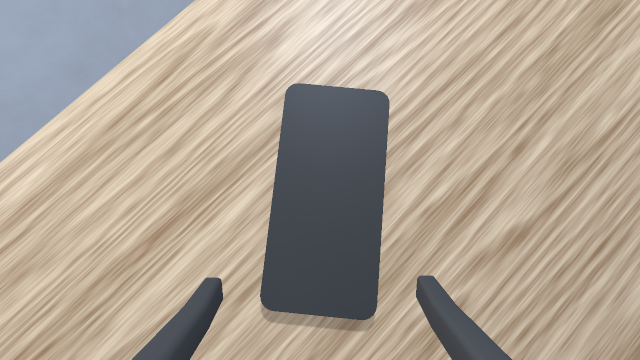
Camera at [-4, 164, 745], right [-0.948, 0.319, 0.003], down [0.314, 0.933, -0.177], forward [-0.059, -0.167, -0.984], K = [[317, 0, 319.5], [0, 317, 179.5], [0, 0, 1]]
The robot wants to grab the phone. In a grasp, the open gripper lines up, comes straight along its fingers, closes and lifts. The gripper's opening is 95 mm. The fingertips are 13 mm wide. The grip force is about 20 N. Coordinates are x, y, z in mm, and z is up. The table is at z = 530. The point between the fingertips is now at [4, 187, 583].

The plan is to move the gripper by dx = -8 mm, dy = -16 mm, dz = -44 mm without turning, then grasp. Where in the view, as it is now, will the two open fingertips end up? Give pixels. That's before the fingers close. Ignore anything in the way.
[248, 248] and [397, 247]

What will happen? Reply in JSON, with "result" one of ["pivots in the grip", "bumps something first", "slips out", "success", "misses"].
{"result": "success"}
